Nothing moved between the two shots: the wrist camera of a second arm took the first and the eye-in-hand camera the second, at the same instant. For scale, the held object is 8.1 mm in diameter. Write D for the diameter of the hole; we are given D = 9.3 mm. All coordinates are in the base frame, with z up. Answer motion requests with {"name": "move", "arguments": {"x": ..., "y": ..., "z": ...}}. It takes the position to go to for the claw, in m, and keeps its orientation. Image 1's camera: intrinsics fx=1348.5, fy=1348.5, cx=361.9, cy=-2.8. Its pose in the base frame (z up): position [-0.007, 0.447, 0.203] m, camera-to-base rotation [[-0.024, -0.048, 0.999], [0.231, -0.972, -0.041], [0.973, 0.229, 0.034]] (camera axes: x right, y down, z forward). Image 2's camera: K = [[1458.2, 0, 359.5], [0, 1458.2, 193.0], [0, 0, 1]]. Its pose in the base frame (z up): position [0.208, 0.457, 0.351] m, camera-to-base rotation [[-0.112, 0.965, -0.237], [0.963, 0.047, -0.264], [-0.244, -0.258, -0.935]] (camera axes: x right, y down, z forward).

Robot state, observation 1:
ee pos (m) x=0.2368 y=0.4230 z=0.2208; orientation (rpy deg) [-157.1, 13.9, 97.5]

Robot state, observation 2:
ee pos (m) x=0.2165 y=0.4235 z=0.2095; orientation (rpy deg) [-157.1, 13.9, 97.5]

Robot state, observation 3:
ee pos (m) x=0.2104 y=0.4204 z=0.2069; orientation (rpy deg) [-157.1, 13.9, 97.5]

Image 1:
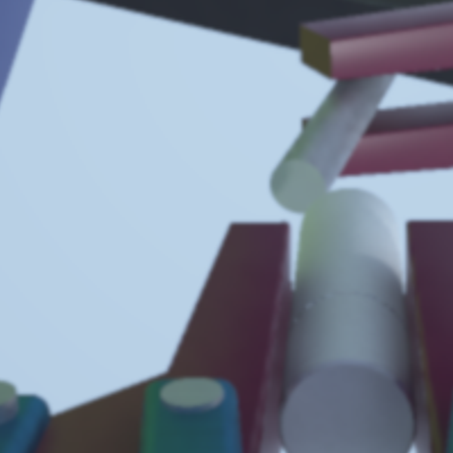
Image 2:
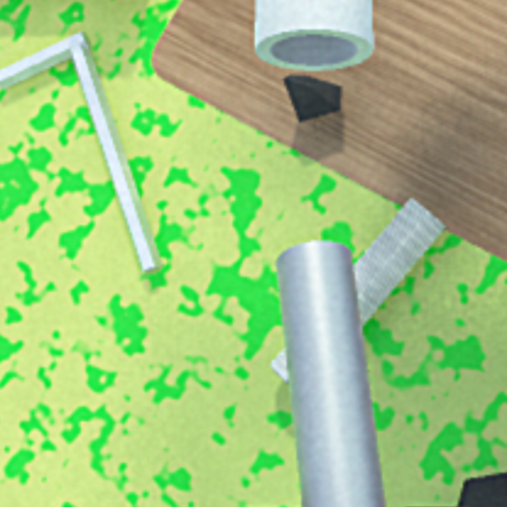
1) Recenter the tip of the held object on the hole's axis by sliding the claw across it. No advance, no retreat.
{"name": "move", "arguments": {"x": 0.2102, "y": 0.4225, "z": 0.2138}}
